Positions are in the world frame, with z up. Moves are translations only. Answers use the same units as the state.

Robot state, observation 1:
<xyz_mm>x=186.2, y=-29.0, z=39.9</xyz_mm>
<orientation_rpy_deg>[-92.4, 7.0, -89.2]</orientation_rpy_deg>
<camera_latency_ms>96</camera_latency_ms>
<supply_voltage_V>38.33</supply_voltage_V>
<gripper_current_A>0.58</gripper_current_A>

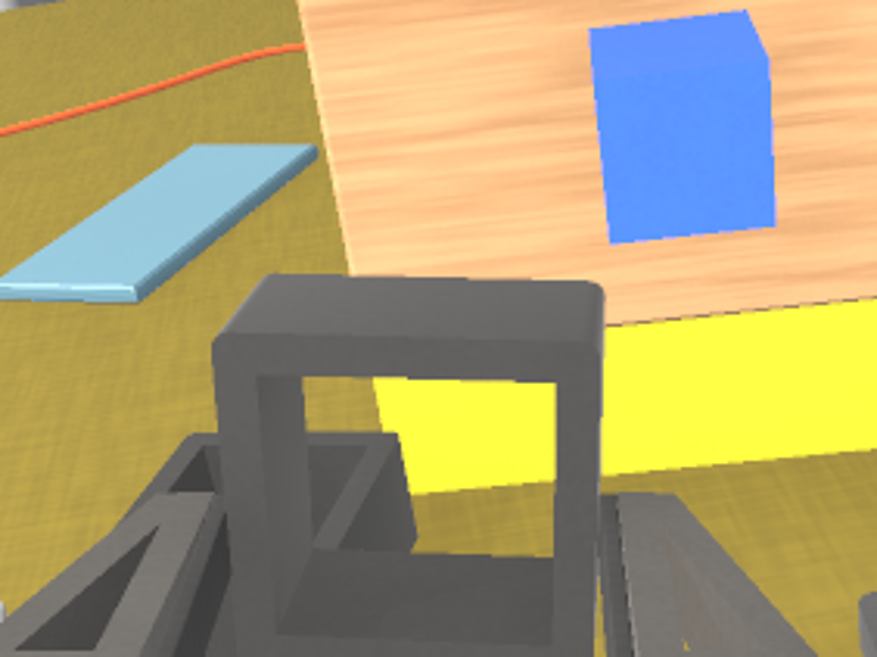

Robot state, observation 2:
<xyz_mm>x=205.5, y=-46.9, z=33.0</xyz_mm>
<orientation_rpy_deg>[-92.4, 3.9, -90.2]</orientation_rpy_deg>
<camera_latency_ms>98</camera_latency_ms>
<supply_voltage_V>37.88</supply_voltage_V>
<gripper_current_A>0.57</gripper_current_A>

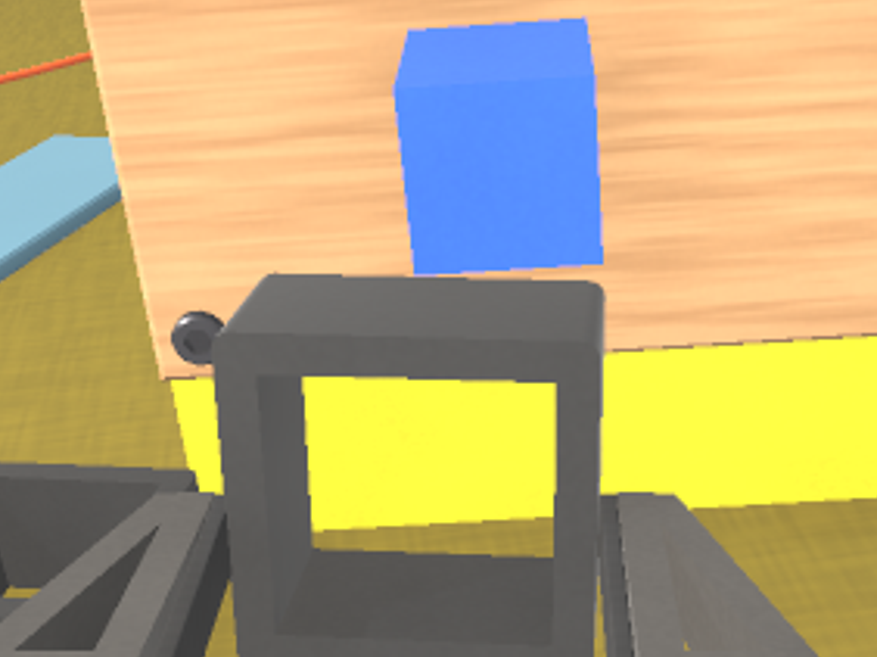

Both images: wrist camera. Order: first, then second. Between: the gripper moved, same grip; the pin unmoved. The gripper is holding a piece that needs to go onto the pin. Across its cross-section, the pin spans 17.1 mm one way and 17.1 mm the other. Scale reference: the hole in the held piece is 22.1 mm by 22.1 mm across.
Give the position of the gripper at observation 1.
x=186.2, y=-29.0, z=39.9
